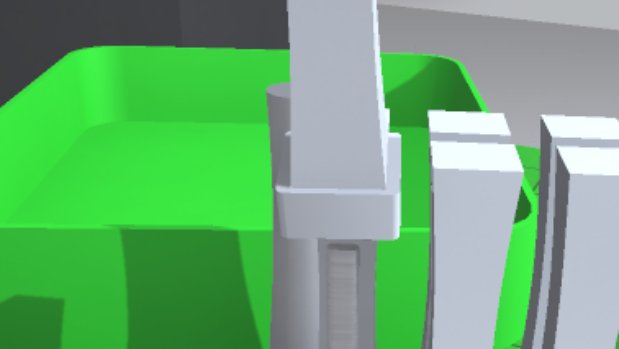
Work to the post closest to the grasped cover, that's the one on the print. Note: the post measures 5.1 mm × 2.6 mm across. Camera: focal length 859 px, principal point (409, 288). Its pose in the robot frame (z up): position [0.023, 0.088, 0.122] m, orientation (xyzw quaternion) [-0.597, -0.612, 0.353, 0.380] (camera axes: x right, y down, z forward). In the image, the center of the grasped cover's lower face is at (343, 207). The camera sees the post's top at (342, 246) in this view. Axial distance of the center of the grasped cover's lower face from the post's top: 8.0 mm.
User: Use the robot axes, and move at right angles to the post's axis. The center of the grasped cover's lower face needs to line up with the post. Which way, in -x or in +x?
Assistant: -x

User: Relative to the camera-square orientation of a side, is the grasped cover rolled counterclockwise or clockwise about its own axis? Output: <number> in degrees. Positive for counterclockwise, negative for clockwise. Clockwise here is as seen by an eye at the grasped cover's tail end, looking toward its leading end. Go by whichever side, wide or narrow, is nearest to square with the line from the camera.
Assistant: -5

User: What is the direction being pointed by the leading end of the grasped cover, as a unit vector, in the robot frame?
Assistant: [-0.30, 0.02, -0.95]

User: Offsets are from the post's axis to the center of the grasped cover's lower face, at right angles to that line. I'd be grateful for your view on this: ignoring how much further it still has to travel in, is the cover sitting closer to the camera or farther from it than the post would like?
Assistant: closer

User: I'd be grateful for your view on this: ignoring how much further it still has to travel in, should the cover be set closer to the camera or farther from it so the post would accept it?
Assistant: farther

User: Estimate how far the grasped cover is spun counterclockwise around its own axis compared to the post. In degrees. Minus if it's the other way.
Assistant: 0

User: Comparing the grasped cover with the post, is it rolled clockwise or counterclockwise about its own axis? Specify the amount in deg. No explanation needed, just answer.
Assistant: 0°

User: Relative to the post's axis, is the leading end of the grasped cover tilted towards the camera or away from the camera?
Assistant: Away

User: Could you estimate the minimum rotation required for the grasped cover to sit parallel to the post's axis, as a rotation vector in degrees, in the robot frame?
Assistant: [-1, -18, 0]

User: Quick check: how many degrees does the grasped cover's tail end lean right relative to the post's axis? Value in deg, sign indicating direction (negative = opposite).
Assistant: -2

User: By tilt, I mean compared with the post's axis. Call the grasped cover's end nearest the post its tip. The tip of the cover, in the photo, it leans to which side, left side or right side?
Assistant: right

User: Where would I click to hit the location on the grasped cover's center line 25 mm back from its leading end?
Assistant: (335, 54)

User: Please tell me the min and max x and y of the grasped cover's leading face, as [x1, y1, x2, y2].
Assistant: [280, 176, 400, 241]

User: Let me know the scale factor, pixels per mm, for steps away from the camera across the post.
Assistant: 2.7

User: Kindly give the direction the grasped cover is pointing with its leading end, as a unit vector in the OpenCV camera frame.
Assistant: [-0.02, 0.70, 0.71]

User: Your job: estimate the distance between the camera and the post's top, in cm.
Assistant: 13.3 cm

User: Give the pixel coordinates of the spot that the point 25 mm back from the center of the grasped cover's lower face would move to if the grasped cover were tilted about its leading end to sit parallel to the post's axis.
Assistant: (344, 32)

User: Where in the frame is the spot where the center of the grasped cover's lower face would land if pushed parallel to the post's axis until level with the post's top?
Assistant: (342, 257)
